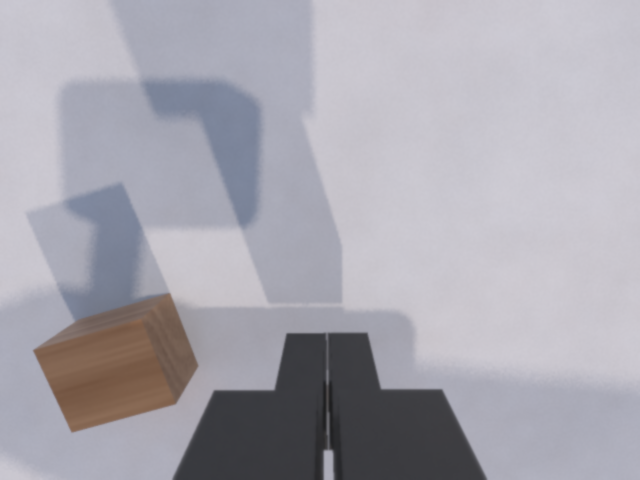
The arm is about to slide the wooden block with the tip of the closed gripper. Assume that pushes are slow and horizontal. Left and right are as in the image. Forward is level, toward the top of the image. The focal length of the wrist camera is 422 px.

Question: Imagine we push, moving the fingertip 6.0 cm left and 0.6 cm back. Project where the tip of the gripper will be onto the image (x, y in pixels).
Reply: [131, 378]

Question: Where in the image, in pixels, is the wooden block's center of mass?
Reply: [123, 358]

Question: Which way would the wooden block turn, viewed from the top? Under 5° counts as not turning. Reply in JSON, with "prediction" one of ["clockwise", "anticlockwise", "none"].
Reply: {"prediction": "clockwise"}

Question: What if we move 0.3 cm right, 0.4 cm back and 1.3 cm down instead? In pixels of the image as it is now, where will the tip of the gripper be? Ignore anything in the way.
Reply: [335, 354]

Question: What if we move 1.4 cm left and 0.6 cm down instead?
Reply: [282, 351]

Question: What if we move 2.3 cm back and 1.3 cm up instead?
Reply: [327, 457]

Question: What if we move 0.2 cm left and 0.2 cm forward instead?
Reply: [319, 354]

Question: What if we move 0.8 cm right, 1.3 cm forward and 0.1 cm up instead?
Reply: [353, 323]
